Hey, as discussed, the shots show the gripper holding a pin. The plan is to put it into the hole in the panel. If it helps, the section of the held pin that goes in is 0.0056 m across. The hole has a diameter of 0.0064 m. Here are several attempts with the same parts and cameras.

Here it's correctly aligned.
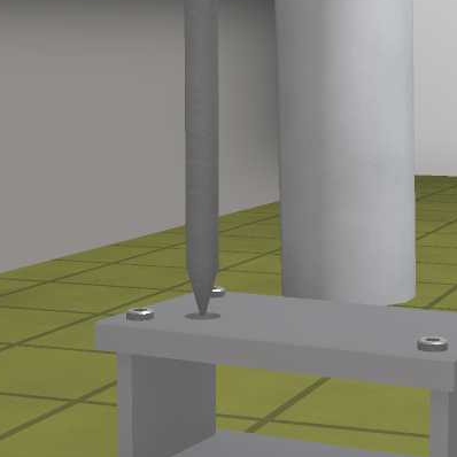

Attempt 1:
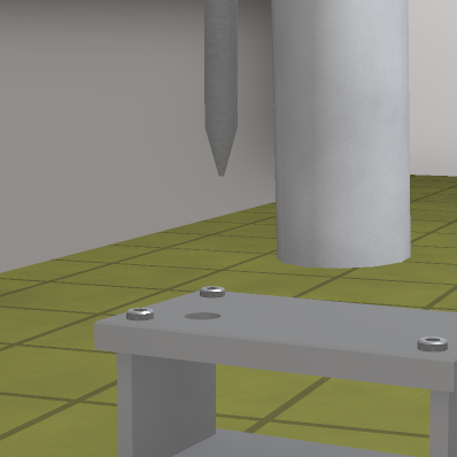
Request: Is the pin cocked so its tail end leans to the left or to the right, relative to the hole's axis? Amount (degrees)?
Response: 0.1° left
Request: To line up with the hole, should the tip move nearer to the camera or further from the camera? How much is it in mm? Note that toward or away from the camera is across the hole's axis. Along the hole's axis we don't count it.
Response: 3 mm nearer
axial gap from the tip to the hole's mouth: 24 mm

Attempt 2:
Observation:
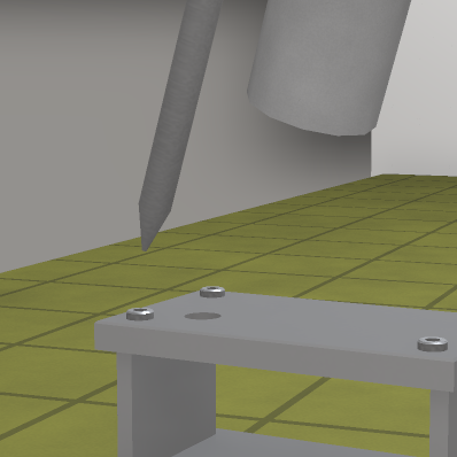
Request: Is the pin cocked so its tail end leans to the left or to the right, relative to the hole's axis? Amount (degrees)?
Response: 13.0° right
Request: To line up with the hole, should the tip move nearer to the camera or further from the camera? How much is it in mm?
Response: 5 mm nearer
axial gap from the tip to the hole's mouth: 11 mm

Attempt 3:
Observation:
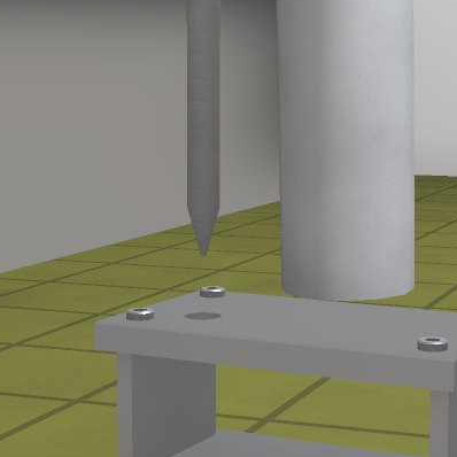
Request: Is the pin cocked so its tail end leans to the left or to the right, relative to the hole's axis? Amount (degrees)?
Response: 0.3° right
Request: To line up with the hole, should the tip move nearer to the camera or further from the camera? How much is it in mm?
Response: 3 mm nearer
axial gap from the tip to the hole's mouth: 10 mm

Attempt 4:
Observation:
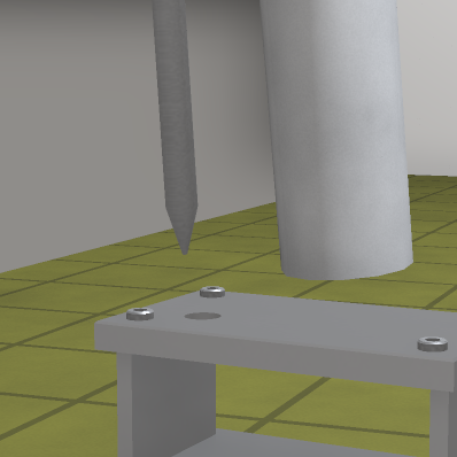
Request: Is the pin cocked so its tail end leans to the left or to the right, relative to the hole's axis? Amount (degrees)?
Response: 3.3° left
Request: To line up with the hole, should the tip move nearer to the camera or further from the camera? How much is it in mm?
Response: 7 mm nearer
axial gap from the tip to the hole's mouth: 10 mm

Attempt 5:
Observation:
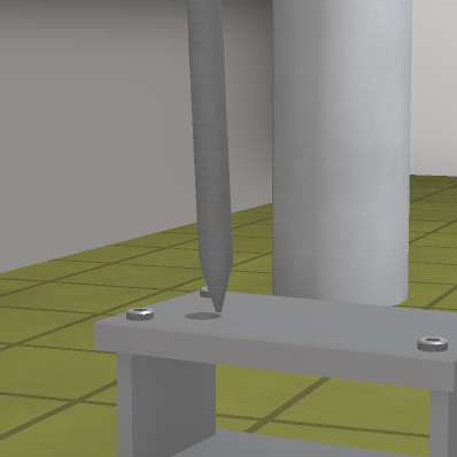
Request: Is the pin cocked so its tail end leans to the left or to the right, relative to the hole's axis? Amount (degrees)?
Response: 2.4° left
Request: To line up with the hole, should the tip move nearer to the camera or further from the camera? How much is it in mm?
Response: 9 mm further
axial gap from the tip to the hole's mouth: 2 mm

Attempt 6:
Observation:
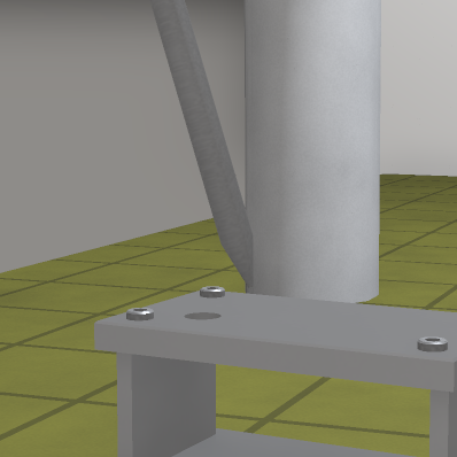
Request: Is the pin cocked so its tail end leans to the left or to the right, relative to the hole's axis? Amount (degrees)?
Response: 16.1° left
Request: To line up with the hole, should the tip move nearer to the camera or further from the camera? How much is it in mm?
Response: 3 mm further
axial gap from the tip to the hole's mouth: 5 mm

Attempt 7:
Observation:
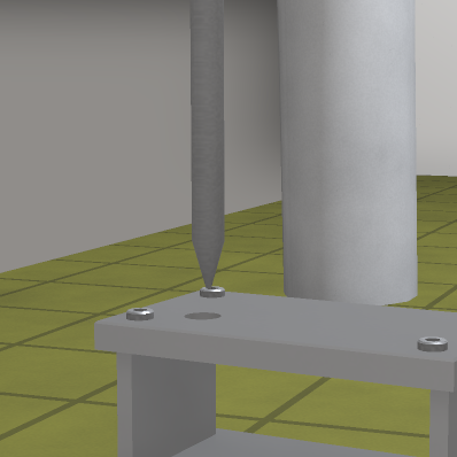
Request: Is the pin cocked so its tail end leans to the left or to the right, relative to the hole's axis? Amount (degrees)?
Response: 0.1° left
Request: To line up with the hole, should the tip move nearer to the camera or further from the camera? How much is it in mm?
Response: 2 mm nearer
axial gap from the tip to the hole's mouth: 4 mm
